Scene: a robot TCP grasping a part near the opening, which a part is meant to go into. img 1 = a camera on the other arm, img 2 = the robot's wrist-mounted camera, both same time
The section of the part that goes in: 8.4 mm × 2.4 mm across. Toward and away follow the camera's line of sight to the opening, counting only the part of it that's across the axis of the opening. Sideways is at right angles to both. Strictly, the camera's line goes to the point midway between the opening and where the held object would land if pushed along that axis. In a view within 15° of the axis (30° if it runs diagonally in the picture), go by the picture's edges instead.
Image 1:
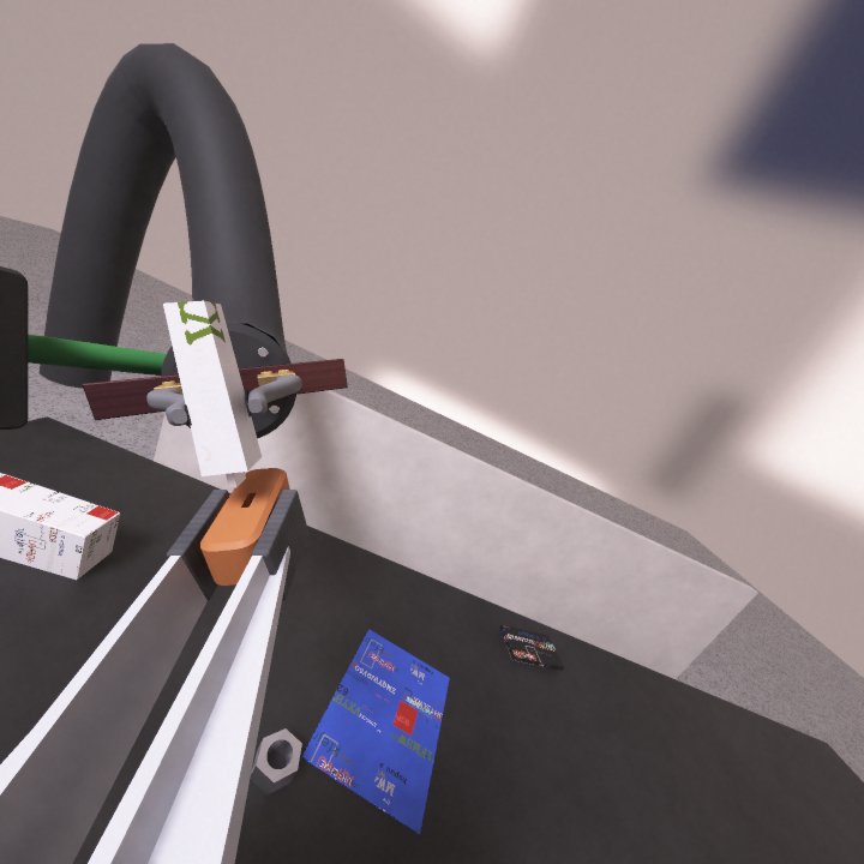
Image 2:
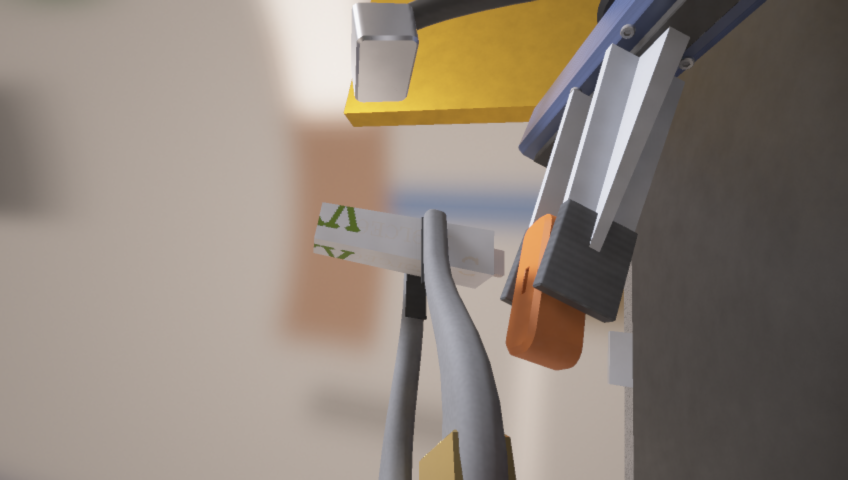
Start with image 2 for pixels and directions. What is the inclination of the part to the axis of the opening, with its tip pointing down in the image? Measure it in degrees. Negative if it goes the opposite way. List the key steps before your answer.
Tip at (502, 264)
50 mm back along its center line: (343, 233)
If it were straight, that would be at (351, 208)
The difference has a component of 25.4 px down in the image
At about 3.4 px/mm, that's 25.4 / 3.4 = 7.5 mm
Its rear end leans asin(7.5 / 50) = 9° that way, so its tip points up in the image
Answer: -9

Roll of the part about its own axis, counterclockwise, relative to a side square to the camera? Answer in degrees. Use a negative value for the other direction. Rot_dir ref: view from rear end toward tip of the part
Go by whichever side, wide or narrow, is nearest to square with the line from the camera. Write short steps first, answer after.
Across its tip, its midline runs from (502, 276) to (502, 252)
Square to the camera, that would run from (500, 276) to (505, 251)
So it's rolled about 25° counterclockwise
Answer: 25

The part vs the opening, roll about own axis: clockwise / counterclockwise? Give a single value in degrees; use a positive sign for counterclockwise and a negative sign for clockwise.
1

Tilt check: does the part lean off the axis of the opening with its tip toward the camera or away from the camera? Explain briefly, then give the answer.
If it were straight, the part would be seen about 73° from end-on
It's seen about 66° from end-on
Its rear end leans 73 - 66 = 7° toward the camera, so its tip points away from the camera
Answer: Away

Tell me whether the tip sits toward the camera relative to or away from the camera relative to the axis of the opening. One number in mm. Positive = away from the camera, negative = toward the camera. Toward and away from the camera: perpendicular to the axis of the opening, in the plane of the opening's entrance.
0.3

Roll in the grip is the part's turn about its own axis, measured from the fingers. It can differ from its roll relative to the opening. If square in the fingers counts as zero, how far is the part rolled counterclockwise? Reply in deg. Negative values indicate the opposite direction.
-18
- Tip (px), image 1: (238, 483)
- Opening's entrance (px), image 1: (248, 499)
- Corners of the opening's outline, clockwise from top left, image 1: (248, 492), (256, 492), (248, 506), (240, 507)
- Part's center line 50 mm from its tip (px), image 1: (199, 329)
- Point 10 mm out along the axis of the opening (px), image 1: (241, 475)
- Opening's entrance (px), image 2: (525, 280)
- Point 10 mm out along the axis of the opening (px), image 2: (496, 269)
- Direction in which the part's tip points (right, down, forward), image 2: [0.96, 0.19, 0.21]
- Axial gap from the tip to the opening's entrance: 8.5 mm
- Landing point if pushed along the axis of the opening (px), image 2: (527, 273)
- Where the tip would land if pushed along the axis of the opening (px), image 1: (244, 503)

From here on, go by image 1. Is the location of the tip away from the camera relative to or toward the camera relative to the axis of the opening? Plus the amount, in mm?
Toward, 1.6 mm

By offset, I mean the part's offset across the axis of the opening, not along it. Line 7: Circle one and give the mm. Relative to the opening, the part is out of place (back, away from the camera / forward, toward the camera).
Forward, toward the camera, 1.6 mm

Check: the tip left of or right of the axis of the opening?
Left

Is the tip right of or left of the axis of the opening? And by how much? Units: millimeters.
Left, 1.7 mm
